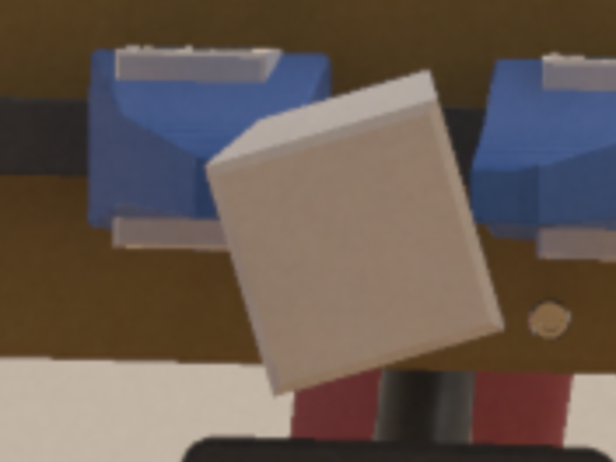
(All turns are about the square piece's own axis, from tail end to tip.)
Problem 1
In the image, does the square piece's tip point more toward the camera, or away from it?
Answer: Toward
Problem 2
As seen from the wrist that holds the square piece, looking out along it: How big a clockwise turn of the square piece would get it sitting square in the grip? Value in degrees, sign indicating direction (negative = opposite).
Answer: -18
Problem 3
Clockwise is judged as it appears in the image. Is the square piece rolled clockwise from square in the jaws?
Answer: No
